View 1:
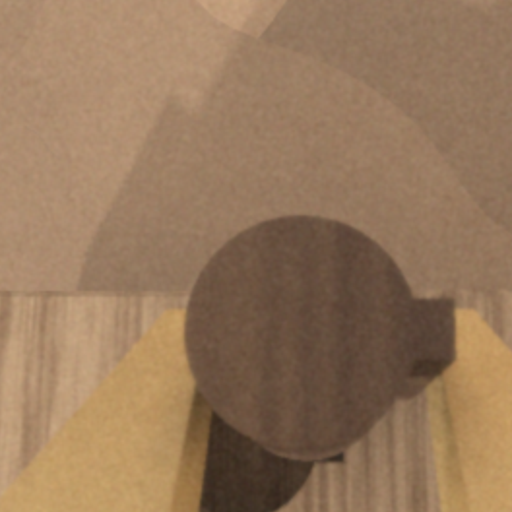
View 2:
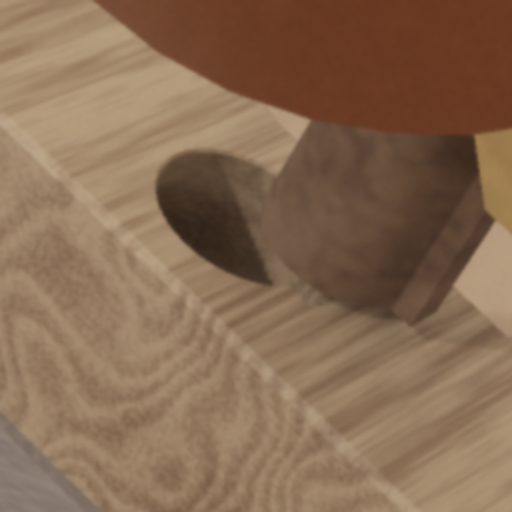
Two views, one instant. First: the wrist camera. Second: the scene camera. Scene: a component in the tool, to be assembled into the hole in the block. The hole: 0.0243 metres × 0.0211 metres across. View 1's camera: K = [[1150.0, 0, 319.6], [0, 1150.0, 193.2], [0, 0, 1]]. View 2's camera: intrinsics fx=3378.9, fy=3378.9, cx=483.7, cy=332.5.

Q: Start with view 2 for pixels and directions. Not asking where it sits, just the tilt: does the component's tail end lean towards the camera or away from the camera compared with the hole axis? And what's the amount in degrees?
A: towards, 2 degrees
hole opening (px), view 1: (235, 435)
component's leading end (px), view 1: (307, 379)
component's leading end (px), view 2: (341, 241)
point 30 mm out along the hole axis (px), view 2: (359, 19)
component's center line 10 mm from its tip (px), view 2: (379, 180)
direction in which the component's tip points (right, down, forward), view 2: [-0.44, 0.66, 0.60]
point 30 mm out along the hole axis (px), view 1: (210, 412)
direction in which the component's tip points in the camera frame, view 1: [0.00, 0.24, 0.97]
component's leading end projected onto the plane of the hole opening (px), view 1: (307, 381)
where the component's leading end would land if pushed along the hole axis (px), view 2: (334, 252)
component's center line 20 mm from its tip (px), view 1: (305, 363)
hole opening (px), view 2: (243, 216)
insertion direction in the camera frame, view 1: [0.01, 0.28, 0.96]

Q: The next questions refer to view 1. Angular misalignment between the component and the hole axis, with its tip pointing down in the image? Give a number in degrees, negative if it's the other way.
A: -2
